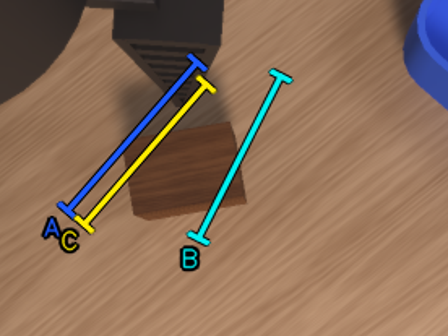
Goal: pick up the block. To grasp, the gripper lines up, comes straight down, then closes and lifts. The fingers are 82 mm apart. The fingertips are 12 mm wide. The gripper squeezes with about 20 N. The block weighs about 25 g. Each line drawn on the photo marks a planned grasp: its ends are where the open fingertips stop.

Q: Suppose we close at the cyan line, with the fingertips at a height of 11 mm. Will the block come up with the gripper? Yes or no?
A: No
